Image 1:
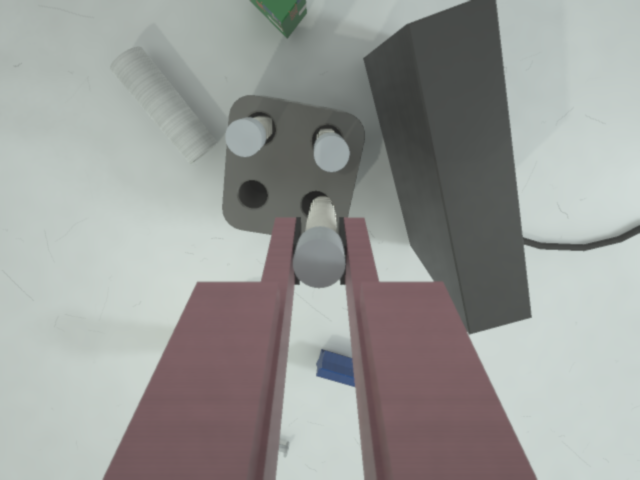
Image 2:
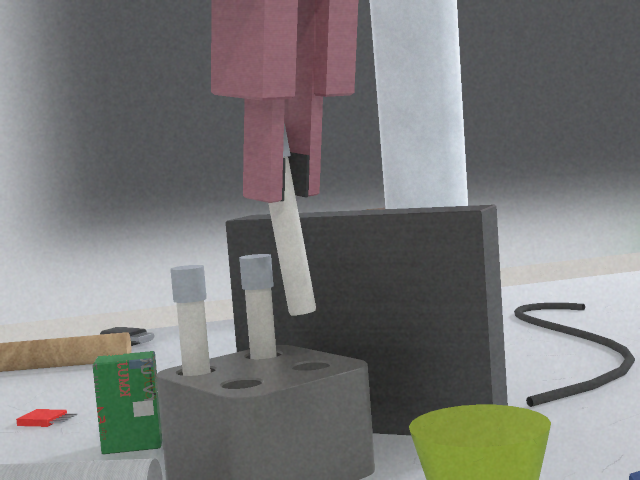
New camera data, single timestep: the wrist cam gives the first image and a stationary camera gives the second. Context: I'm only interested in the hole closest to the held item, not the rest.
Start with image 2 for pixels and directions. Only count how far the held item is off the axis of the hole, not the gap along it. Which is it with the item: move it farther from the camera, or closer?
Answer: Move it closer to the camera, 5.2 mm.
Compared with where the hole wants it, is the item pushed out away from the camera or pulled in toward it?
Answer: Pushed out
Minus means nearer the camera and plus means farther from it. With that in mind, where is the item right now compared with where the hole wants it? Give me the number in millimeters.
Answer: +5.2 mm
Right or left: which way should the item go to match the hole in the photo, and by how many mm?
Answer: Right, 1.4 mm
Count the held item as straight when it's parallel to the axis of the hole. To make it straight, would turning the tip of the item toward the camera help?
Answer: No
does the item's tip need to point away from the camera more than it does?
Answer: yes
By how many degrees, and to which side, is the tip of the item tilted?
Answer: 6° to the right
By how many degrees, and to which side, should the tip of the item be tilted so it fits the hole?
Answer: 6° to the left
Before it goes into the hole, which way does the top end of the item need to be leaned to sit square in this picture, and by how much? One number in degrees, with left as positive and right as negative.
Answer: -6°
